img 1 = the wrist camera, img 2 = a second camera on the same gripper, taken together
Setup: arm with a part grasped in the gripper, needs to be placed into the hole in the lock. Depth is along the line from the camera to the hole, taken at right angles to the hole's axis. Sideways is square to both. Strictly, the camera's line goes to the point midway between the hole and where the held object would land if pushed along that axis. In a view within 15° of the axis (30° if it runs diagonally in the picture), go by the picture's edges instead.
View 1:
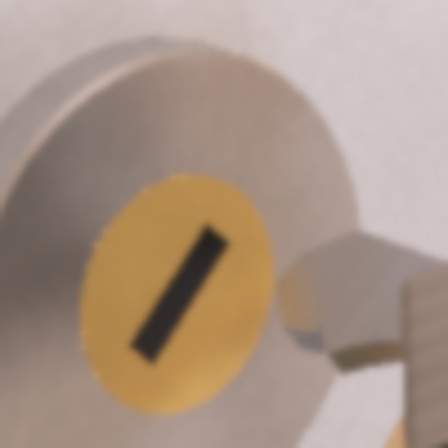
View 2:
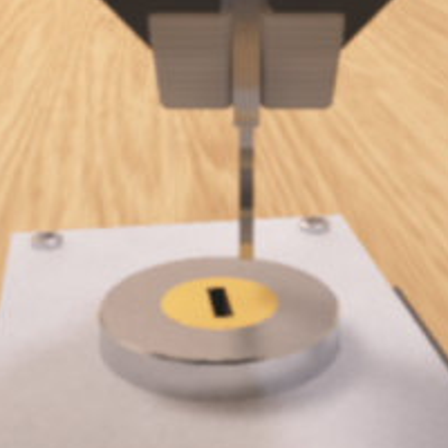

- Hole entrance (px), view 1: [179, 293]
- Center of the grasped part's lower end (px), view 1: [295, 280]
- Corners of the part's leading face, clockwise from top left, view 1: [299, 253], [315, 275], [291, 306], [275, 284]
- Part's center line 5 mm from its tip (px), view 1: [347, 300]
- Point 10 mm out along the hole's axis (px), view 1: [278, 337]
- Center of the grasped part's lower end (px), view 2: [246, 256]
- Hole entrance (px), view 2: [219, 302]
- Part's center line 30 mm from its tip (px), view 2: [246, 16]
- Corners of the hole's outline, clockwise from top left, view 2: [205, 288], [225, 286], [234, 317], [214, 318]
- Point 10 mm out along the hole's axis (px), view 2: [219, 224]
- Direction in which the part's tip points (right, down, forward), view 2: [0.00, 0.97, 0.26]
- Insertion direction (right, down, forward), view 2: [0.00, 0.97, 0.26]
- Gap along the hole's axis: 3.8 mm
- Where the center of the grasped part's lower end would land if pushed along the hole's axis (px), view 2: [246, 284]
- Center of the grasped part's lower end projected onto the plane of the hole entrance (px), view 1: [258, 265]

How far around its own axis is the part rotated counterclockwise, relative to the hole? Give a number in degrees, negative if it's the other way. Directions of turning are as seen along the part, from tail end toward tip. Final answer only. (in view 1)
-9

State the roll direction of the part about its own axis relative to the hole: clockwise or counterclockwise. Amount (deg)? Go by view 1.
Clockwise, 9°

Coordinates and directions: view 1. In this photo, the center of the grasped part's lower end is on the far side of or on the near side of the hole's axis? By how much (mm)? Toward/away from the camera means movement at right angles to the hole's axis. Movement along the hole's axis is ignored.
Far side, 4.9 mm
